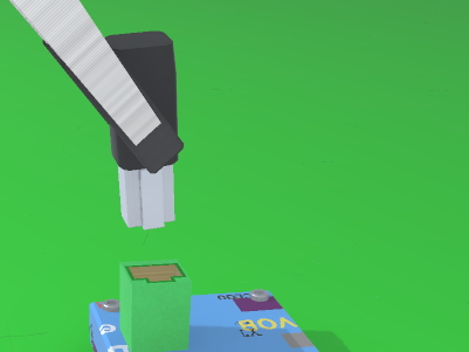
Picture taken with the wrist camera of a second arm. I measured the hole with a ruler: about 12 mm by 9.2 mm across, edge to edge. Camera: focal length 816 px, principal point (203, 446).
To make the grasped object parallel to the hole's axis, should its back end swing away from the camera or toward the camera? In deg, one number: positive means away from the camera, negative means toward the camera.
7
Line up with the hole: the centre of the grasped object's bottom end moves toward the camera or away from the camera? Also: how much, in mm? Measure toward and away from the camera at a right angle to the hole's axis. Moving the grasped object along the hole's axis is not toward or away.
3.6 mm toward
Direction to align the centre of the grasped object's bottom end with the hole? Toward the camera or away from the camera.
toward
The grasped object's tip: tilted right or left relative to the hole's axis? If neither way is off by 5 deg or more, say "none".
none
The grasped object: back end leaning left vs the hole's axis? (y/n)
yes
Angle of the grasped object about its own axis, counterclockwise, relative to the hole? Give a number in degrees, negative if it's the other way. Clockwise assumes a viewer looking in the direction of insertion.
2
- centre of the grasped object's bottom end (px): (148, 218)
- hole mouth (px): (155, 271)
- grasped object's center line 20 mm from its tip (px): (143, 137)
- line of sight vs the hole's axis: 67 deg
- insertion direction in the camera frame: [-0.06, 0.82, 0.57]
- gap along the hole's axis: 12.0 mm
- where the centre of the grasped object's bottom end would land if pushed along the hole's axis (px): (147, 265)
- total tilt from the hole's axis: 8 deg
